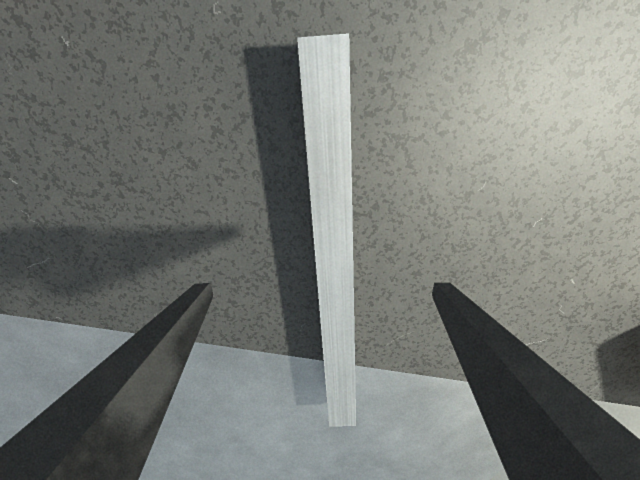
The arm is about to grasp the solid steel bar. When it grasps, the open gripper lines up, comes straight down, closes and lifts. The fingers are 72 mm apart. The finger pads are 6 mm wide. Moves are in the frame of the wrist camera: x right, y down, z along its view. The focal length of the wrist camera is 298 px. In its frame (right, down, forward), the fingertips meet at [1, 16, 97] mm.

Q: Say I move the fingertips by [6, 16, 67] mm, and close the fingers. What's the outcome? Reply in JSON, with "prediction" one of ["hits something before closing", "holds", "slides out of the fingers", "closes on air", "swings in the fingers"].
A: {"prediction": "closes on air"}

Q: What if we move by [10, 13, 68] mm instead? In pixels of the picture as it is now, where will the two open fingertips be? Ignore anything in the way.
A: [274, 291] and [403, 291]

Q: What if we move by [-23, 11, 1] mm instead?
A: [144, 321] and [361, 321]

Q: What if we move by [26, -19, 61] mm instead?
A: [302, 234] and [438, 234]

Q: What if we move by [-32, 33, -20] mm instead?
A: [63, 428] and [339, 428]
